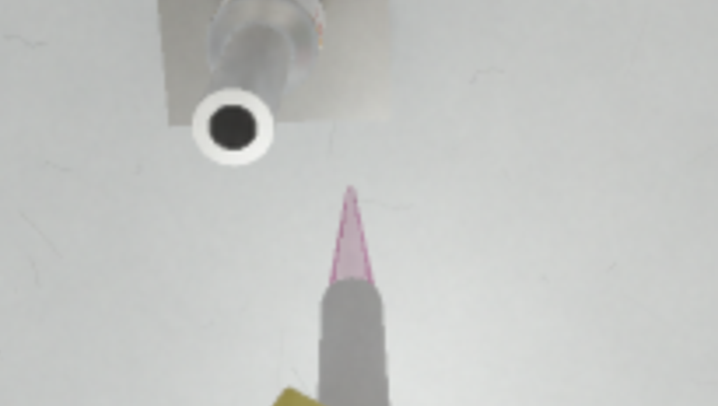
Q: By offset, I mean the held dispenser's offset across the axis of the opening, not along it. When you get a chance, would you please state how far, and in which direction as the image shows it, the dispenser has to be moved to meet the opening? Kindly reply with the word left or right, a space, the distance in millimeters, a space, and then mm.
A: left 23.7 mm
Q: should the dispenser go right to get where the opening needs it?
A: no
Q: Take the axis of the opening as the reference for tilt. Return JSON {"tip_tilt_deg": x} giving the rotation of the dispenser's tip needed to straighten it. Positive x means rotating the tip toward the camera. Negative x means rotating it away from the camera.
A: {"tip_tilt_deg": 3}
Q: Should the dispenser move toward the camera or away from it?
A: toward
